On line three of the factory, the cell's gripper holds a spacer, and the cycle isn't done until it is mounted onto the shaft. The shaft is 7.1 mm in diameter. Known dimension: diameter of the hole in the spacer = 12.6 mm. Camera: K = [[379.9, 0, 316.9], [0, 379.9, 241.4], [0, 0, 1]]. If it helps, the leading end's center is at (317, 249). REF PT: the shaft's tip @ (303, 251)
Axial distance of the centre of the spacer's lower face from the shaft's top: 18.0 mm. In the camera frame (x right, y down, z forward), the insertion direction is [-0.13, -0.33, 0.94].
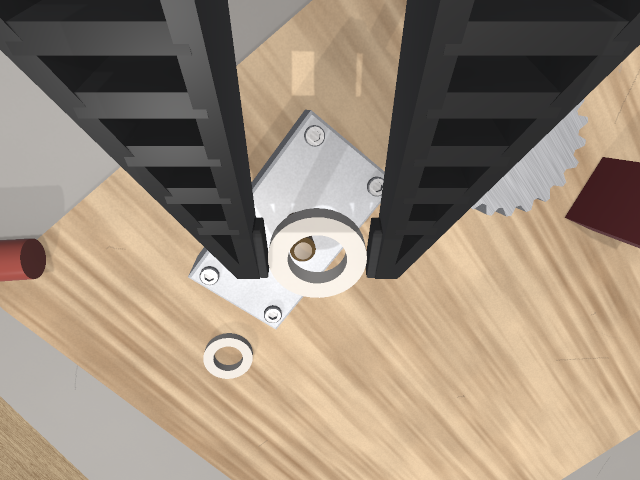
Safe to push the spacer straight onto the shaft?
No. Swing the spacer's tail end 10.5° right and 11.6° towards the camera, pivoting on its leading end. Shift the spacer 3.4 mm left and 6.4 mm away from the camera. Then slide it straight on.
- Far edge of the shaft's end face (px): (305, 258)
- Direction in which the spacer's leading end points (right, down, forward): [0.00, -0.55, 0.84]
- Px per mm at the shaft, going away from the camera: 3.4
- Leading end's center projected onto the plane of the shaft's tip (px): (308, 225)
